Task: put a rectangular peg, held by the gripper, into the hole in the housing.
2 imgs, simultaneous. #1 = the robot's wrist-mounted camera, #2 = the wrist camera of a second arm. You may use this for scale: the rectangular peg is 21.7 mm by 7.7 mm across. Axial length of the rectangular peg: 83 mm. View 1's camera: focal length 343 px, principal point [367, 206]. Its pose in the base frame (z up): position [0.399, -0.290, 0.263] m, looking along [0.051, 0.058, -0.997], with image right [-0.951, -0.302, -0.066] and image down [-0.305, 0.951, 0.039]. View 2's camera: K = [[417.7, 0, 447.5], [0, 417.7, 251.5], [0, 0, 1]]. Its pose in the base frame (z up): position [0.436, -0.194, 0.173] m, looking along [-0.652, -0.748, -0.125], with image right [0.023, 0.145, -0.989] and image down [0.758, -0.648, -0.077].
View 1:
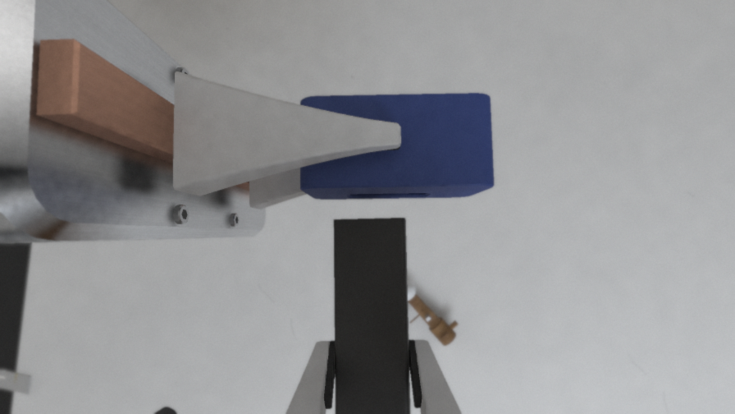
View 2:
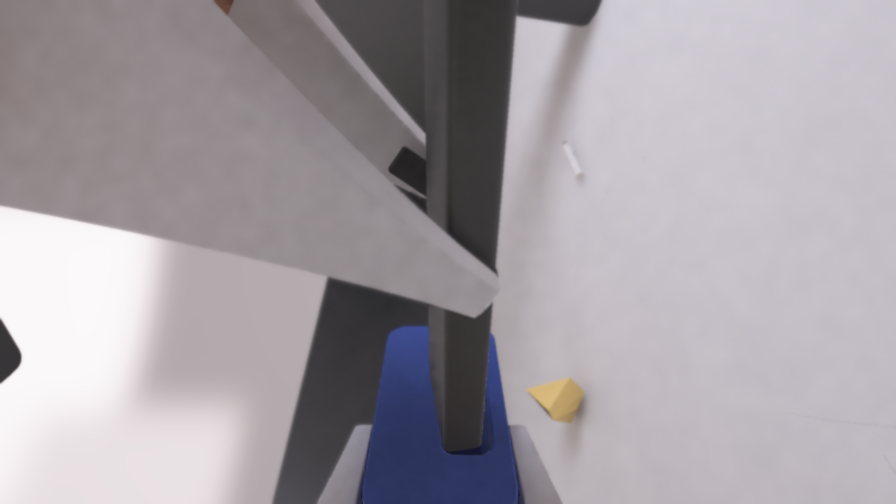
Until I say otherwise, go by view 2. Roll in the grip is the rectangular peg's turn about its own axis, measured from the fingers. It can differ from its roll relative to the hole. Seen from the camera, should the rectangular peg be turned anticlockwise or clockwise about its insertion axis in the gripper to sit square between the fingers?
Clockwise
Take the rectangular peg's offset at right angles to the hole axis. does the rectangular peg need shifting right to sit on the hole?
yes
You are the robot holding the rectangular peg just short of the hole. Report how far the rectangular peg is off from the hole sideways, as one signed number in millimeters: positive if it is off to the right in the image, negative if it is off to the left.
-2.5 mm
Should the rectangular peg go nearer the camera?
No
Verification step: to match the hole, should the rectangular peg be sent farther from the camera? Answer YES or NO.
YES
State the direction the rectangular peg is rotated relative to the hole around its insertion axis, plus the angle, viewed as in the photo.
counterclockwise, 9°
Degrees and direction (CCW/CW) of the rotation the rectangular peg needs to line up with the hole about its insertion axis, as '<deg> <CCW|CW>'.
9 CW
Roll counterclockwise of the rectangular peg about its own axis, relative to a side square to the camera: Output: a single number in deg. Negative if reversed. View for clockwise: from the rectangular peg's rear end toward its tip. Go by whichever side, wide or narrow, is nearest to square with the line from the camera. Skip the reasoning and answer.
12
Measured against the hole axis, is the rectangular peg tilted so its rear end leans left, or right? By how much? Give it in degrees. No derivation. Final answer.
0 deg
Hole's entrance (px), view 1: [388, 195]
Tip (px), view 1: [369, 219]
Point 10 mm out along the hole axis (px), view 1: [388, 227]
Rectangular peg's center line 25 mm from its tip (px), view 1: [371, 301]
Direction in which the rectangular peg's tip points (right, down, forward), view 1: [-0.02, -1.00, 0.08]
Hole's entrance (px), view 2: [464, 404]
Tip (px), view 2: [453, 403]
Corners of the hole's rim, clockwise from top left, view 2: [441, 364], [483, 365], [492, 453], [441, 453]
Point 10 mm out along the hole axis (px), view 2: [466, 373]
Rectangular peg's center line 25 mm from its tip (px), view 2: [455, 310]
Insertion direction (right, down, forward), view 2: [-0.01, 0.86, 0.51]
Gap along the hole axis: 7.4 mm
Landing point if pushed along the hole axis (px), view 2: [452, 426]
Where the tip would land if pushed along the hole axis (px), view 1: [369, 195]
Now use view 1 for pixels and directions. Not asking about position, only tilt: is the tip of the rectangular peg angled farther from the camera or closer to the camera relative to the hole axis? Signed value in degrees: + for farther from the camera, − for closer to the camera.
0
